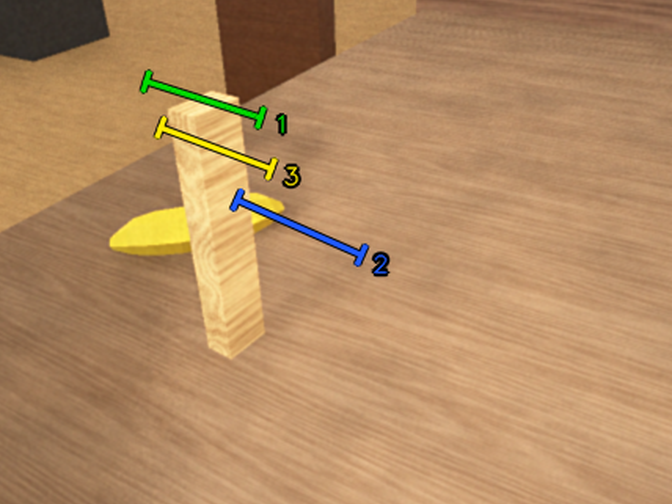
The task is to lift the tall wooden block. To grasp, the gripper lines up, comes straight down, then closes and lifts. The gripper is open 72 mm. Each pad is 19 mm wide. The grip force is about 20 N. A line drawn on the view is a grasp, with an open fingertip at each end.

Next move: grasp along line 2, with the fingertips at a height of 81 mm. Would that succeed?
No
